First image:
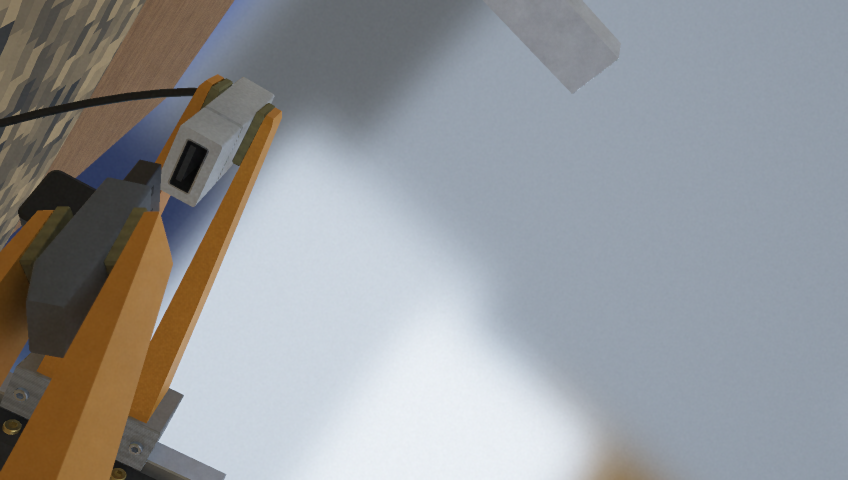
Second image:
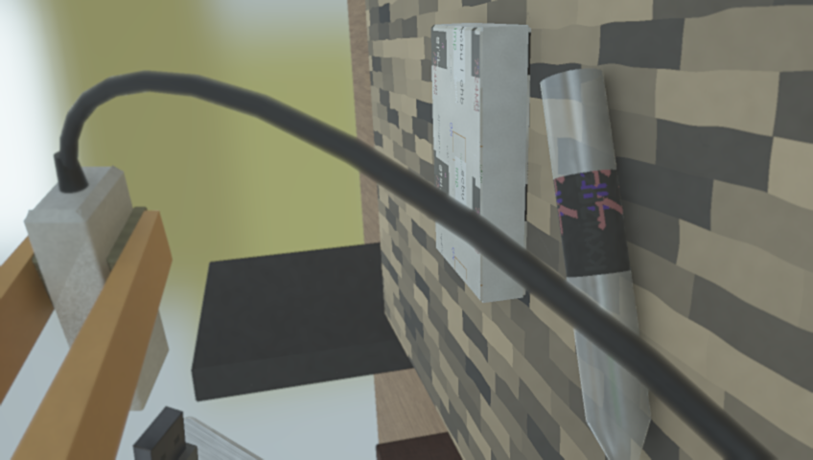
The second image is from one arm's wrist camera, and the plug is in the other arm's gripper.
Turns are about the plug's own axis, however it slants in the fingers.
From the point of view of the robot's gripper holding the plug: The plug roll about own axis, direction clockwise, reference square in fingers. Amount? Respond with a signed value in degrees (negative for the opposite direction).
13

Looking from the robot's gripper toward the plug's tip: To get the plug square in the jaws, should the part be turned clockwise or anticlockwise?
anticlockwise

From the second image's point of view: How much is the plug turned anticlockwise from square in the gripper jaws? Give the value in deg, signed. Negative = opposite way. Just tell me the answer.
13
